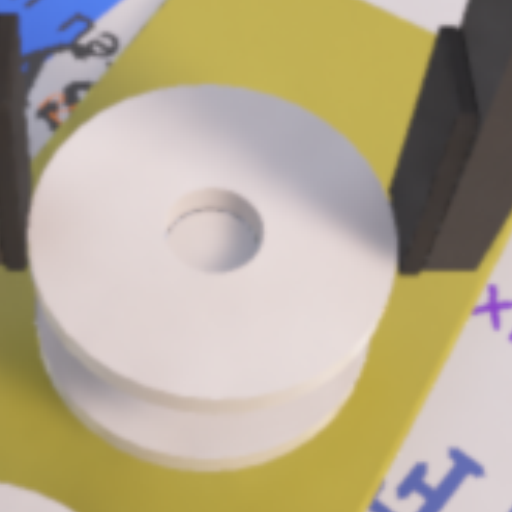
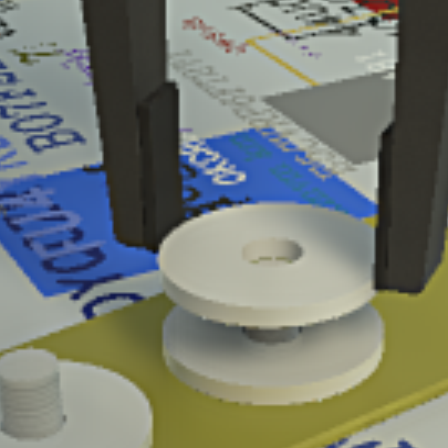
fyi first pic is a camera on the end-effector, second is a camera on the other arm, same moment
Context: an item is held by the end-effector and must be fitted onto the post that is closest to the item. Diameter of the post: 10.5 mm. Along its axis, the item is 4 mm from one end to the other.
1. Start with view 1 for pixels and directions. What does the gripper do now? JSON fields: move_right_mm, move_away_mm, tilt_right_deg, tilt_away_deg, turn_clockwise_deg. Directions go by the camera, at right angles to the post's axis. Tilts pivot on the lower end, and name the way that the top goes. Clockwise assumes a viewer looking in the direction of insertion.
{"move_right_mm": 0.0, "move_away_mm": 0.0, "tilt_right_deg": 0, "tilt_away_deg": 0, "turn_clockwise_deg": 0}
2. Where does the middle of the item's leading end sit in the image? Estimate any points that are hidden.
(211, 249)
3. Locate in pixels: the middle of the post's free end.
(211, 250)
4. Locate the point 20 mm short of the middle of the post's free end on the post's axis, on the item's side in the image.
(225, 143)
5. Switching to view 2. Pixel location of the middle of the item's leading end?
(272, 272)
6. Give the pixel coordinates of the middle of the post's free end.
(272, 272)
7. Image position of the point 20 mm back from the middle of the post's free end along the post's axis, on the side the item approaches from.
(272, 170)
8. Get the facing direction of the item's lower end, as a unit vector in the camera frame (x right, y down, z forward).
[0.06, 0.81, 0.58]
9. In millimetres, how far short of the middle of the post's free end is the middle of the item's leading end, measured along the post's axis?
0 mm
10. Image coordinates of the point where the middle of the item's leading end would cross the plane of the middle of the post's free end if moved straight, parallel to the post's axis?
(272, 272)
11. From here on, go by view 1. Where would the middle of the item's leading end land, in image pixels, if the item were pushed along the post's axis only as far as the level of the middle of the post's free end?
(211, 250)
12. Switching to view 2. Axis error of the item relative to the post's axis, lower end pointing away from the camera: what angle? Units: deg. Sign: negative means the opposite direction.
0
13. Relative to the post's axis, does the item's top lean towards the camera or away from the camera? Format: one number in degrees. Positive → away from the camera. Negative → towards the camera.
0
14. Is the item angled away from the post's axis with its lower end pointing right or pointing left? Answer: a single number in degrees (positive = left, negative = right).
0
